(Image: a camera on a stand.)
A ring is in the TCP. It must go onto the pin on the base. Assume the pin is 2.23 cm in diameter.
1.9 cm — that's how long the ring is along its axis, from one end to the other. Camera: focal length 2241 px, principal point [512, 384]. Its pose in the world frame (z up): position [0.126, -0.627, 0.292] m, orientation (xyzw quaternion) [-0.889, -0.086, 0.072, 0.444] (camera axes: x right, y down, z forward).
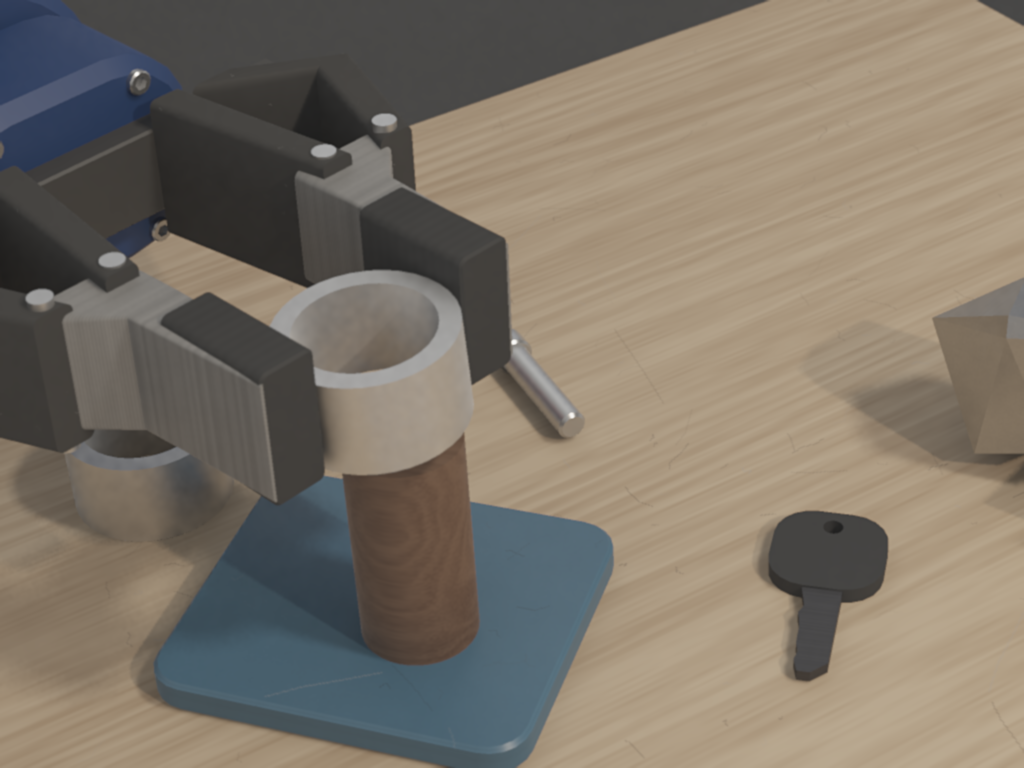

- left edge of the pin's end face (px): [338, 444]
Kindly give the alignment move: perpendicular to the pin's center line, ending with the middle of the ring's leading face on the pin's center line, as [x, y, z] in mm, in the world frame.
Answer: [2.6, 2.9, 0.0]
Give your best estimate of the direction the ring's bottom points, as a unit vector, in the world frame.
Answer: [0.04, 0.03, -1.00]
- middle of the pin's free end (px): [401, 438]
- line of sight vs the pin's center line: 52°
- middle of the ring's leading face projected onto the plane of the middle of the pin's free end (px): [382, 446]
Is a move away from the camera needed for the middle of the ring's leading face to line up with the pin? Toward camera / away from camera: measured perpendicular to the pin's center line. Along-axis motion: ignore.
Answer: yes
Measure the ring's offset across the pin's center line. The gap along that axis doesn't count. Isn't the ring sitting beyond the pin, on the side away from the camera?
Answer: No
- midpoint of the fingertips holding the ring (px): [394, 369]
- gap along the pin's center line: 7.2 mm
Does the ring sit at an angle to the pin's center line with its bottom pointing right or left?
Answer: right
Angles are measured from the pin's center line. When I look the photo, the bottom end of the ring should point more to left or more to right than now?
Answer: left
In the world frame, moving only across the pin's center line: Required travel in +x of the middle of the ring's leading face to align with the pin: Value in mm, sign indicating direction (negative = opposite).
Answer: 2.6
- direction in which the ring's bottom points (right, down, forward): [0.10, 0.78, 0.61]
